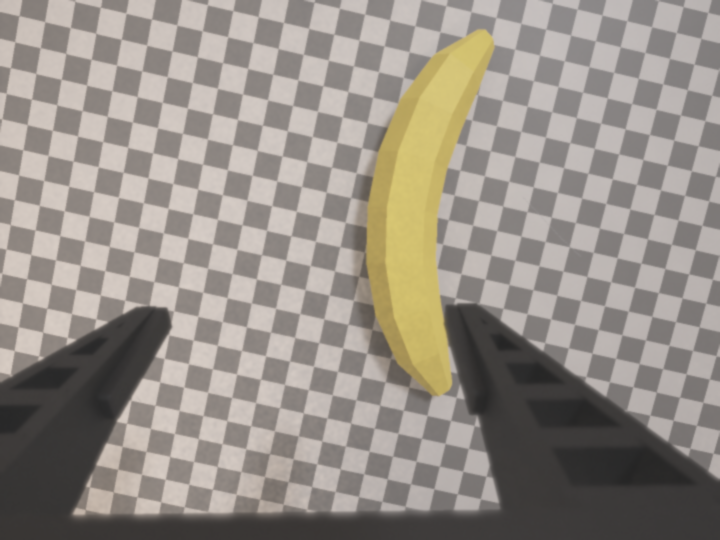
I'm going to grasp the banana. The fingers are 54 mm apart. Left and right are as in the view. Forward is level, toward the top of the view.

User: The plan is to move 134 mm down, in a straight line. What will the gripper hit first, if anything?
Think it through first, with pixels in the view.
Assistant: Path of the gripper's tip: (307, 315) to (337, 268)
Height above the table: 109 mm to -26 mm
After 85 mm, a finger hits the banana at (408, 282).
Answer: The banana

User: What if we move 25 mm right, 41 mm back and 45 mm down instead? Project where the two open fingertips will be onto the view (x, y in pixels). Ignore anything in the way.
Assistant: (316, 426) and (496, 424)
